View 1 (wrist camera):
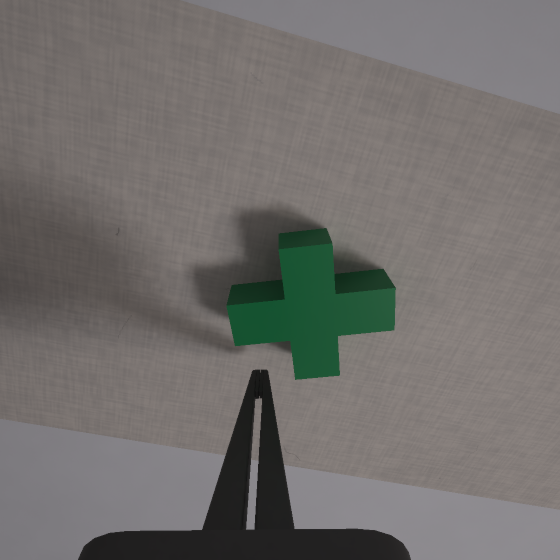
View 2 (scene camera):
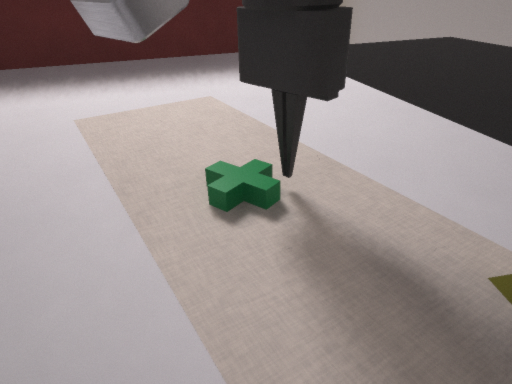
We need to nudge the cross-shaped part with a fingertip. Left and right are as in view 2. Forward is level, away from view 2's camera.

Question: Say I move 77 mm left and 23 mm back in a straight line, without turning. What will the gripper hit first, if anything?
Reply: The cross-shaped part
